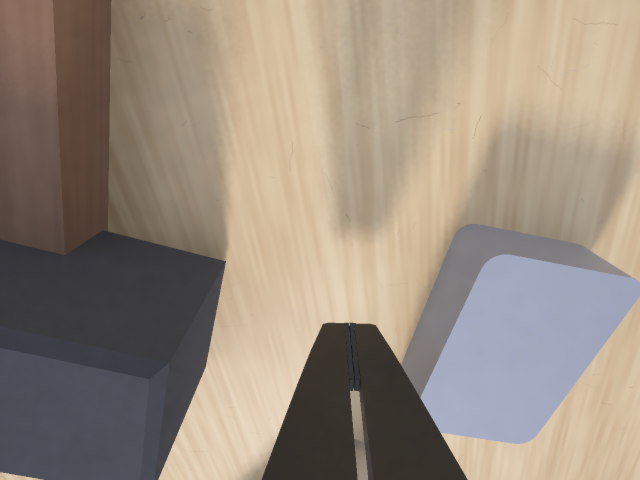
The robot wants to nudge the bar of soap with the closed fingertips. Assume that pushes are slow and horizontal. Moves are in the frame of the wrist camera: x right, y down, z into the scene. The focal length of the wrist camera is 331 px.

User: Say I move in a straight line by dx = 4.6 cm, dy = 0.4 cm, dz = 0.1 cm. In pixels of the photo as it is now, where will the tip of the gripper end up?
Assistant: [481, 337]

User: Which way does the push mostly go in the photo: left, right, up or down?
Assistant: right

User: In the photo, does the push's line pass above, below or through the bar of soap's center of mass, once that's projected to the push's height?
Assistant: Above it

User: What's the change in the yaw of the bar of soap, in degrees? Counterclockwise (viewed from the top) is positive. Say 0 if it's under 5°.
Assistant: -11
